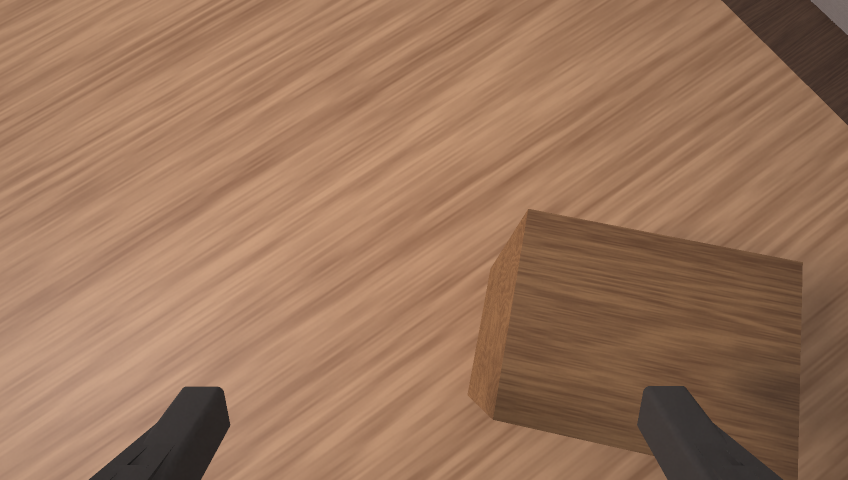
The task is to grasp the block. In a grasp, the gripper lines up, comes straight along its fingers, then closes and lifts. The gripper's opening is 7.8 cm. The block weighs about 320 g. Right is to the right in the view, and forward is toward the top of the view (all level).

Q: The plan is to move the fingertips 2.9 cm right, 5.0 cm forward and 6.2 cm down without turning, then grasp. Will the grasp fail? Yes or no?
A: Yes

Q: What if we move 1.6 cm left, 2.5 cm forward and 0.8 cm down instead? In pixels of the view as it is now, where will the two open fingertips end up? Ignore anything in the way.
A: (181, 281) and (536, 279)

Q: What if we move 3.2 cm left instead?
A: (63, 406) and (470, 405)

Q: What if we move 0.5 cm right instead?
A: (255, 406) and (667, 406)
